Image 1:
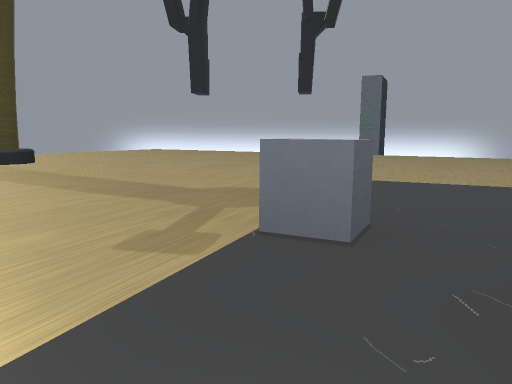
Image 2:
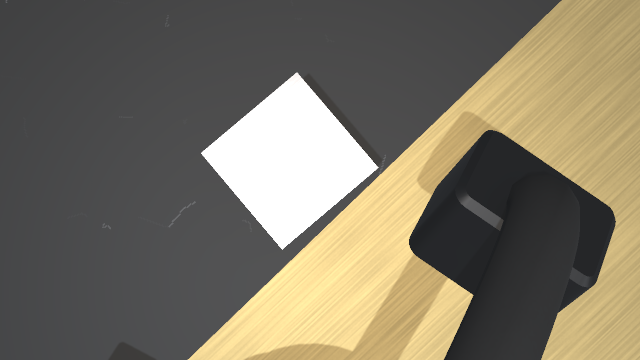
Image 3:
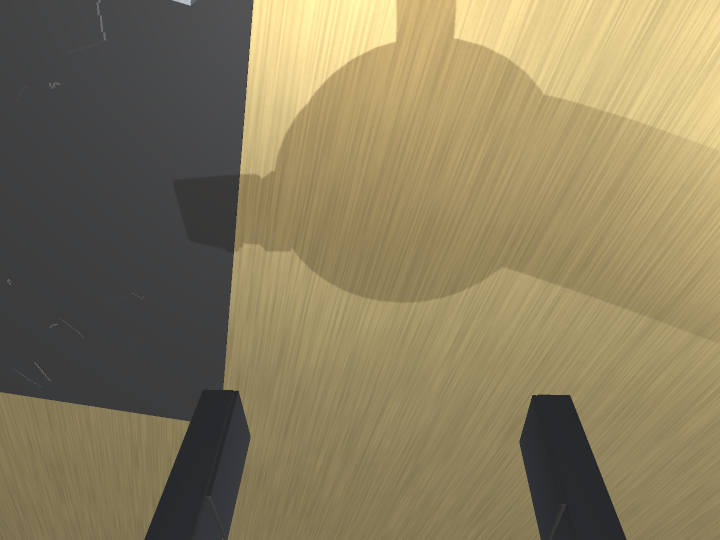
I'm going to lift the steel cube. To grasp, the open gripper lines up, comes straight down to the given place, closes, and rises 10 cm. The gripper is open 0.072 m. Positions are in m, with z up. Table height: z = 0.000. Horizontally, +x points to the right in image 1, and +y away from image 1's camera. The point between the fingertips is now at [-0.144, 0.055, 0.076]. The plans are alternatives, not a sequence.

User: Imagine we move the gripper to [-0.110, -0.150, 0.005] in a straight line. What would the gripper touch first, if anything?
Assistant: The steel cube

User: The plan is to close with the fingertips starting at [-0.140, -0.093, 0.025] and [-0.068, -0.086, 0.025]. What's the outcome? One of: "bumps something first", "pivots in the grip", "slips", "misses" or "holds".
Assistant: slips

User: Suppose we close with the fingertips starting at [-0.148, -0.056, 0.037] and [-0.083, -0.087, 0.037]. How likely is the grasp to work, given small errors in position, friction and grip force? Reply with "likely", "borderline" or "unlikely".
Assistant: likely

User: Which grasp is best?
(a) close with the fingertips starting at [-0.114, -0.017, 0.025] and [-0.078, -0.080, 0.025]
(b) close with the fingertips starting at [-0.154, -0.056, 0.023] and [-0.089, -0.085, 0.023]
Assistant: (b)

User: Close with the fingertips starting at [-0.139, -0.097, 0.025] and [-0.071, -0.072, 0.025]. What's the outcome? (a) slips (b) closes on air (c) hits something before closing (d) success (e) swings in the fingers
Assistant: a

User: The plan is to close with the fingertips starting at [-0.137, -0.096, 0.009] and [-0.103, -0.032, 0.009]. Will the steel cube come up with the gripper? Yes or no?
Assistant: Yes

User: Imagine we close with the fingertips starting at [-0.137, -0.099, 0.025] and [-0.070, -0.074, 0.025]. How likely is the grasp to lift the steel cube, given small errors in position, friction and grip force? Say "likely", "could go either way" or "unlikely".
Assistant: unlikely

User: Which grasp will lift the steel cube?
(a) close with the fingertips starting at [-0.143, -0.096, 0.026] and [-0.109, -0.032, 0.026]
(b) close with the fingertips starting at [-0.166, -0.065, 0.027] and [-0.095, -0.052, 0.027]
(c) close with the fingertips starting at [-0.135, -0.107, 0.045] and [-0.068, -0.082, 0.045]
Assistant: (a)

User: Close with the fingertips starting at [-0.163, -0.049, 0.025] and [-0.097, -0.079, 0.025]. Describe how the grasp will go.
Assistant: A finger hits the steel cube on the way in.

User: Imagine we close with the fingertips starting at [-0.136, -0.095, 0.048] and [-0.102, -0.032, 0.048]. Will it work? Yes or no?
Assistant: No
